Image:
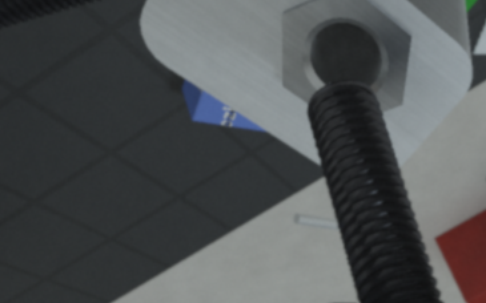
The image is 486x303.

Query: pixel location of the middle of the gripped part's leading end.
(341, 104)
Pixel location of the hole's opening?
(345, 62)
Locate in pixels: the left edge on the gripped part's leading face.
(309, 104)
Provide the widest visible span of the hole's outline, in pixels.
75 px
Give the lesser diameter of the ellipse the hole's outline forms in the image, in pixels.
68 px
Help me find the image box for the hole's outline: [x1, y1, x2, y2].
[309, 25, 381, 96]
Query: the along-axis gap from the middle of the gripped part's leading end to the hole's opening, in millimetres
15 mm
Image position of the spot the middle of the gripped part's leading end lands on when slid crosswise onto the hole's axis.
(339, 86)
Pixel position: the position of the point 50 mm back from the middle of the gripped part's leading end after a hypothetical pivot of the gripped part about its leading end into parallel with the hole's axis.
(317, 214)
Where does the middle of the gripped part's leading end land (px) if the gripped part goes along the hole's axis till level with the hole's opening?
(347, 79)
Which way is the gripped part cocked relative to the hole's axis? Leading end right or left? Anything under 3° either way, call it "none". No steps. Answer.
left
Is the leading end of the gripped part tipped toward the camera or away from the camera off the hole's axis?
toward
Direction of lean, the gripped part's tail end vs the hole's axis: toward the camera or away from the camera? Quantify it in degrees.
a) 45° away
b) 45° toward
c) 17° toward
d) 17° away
d
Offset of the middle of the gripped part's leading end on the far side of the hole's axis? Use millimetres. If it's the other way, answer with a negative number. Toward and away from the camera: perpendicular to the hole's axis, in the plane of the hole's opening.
5
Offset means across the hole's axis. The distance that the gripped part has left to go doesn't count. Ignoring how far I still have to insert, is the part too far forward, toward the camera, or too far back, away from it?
It's too far back.
